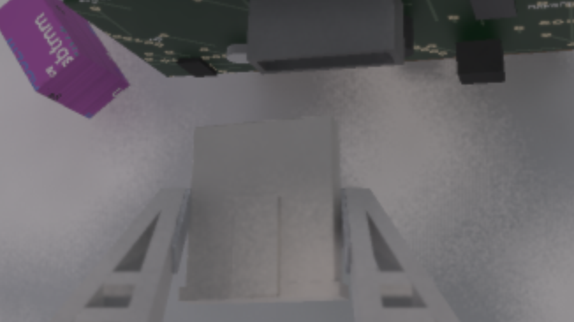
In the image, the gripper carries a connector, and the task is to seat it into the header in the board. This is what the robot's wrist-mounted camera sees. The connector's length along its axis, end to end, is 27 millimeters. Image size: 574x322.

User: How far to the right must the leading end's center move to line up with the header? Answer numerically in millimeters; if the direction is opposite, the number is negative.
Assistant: 9.9
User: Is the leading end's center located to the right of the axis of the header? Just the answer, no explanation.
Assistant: No
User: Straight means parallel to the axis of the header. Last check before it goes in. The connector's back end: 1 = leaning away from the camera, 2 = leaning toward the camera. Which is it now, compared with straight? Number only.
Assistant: 2
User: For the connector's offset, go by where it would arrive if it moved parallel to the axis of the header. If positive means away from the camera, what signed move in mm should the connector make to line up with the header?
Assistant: +5.5 mm
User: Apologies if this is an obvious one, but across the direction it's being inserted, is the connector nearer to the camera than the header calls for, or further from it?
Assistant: nearer
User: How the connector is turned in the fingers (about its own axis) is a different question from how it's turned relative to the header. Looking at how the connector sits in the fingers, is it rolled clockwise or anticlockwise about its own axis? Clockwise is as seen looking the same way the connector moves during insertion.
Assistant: Anticlockwise
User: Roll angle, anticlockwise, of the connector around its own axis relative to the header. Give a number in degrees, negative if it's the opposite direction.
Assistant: 0
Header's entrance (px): (325, 62)
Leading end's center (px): (266, 125)
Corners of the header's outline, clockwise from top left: (255, 61), (388, 52), (395, 63), (266, 71)
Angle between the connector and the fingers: 50 deg
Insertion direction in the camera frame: [0.03, -0.90, 0.43]
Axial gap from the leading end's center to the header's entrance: 13.3 mm
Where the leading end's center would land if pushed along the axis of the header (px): (269, 50)
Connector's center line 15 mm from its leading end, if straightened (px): (261, 217)
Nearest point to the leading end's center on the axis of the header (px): (323, 135)
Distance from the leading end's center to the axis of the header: 11.3 mm
